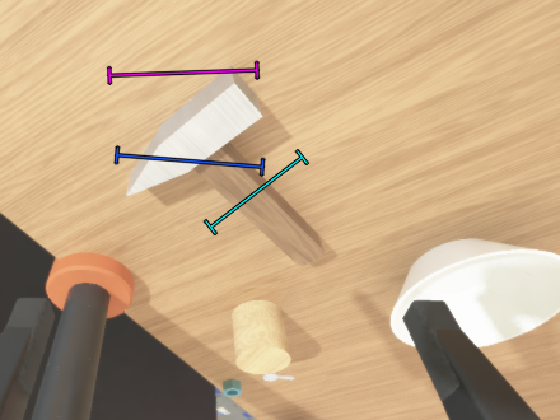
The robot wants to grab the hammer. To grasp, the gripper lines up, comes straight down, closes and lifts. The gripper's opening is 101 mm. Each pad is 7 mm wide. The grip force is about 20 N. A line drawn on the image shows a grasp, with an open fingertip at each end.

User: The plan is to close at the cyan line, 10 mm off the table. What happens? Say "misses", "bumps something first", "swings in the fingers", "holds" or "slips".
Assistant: swings in the fingers
